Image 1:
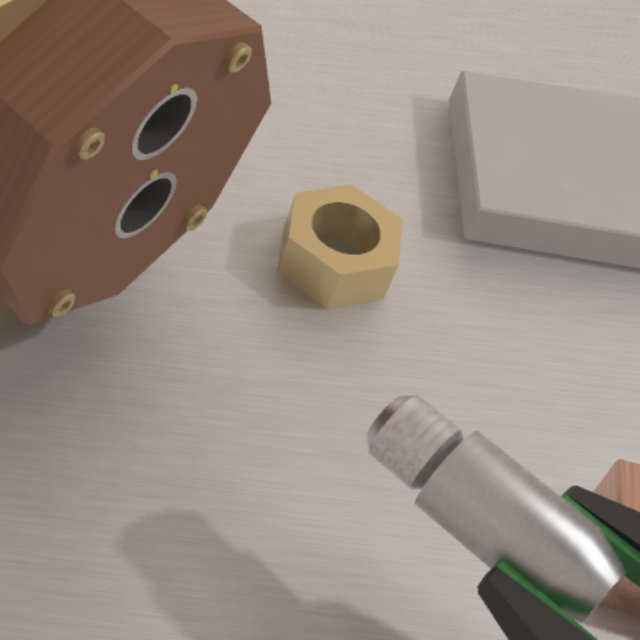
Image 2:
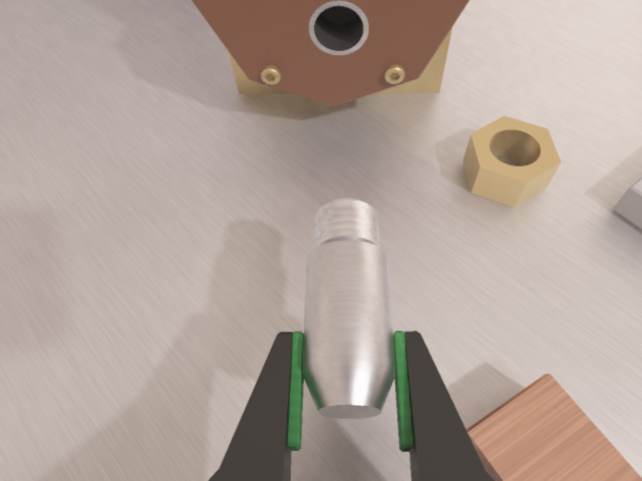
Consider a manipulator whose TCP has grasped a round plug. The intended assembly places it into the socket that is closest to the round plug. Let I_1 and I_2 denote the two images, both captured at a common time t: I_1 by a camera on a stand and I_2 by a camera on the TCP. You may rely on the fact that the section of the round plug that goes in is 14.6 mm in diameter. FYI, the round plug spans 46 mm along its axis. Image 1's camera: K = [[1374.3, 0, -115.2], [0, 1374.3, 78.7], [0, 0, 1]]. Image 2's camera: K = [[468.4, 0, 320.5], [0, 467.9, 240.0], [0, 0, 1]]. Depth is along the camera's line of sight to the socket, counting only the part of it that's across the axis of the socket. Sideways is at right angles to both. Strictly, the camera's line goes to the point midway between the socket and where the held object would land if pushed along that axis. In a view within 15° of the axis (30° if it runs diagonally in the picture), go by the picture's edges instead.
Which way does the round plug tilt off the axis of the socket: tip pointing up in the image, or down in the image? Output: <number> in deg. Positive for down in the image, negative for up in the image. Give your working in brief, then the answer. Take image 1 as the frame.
Tip at [384, 416]
30 mm back along its center line: [522, 530]
If it were straight, that would be at [518, 535]
The difference has a component of 6.5 px up in the image
At about 5.58 px/mm, that's 6.5 / 5.58 = 1.2 mm
Its rear end leans asin(1.2 / 30) = 2° that way, so its tip points down in the image
Answer: 2

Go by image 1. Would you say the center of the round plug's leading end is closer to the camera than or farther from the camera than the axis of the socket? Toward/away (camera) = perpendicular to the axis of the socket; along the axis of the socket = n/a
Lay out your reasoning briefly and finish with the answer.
Image 1: tip at [384, 416], socket at [145, 205]
Image 2: tip at [346, 210], socket at [338, 29]
Let g be the gap along the axis, d the offset away from image 1's camera, and s the offset downward in image 1
s ≈ 0.2 mm
In image 1 it looks 59.9 mm out along the axis: 0.92 g + 0.39 d = 59.9
In image 2 it looks 4.4 mm across the axis (right is positive): 0.65 d - 0.76 s = 4.4
Solving: g = 62.1 mm, d = 7.0 mm
Answer: farther
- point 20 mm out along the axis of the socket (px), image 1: [214, 266]
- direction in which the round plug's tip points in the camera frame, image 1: [-0.63, -0.54, 0.55]
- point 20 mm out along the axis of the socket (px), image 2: [336, 73]
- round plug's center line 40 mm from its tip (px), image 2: [348, 380]
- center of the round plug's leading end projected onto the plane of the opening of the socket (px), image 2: [352, 46]
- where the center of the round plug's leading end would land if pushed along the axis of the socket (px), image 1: [155, 214]
